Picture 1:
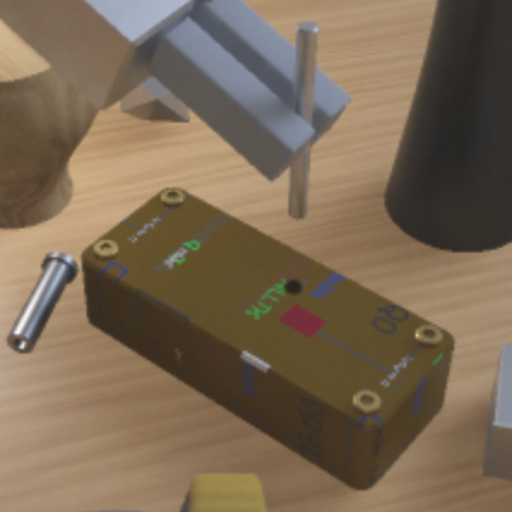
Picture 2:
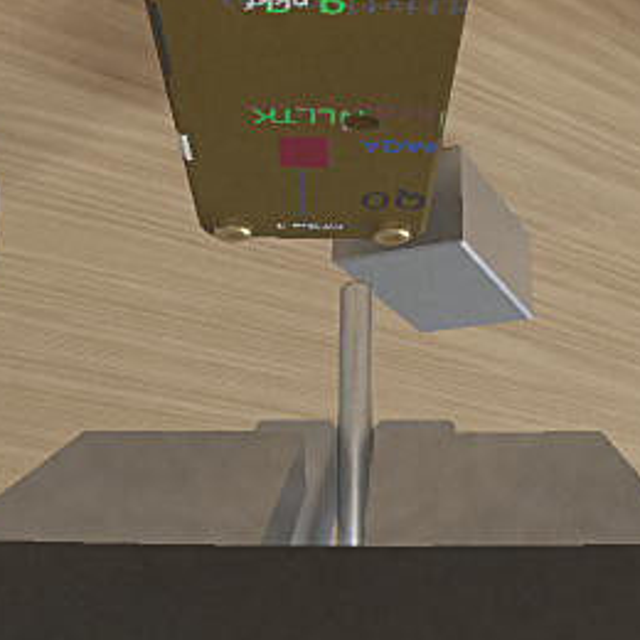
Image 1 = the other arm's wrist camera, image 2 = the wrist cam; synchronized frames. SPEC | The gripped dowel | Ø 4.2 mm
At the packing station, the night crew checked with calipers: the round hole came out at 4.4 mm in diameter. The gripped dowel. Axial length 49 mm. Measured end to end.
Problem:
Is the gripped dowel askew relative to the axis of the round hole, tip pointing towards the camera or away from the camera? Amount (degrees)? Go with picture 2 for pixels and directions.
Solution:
0.1° away
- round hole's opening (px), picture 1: (293, 286)
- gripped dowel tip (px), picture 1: (297, 214)
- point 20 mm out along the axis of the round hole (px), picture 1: (296, 222)
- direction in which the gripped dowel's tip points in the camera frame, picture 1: [-0.01, 0.74, 0.68]
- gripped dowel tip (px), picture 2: (357, 286)
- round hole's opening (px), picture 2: (359, 124)
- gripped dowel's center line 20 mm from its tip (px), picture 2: (355, 445)
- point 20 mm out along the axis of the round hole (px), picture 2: (357, 267)
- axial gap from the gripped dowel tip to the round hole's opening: 22 mm
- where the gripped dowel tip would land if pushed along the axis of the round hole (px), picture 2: (359, 124)
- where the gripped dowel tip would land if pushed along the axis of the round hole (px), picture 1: (293, 286)
